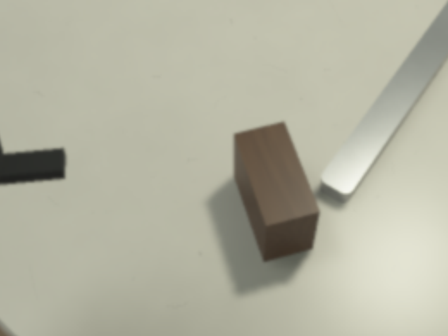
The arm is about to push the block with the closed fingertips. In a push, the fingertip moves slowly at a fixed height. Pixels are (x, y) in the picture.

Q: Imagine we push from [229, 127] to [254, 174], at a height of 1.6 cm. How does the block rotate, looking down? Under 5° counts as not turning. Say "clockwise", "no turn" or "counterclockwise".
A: no turn
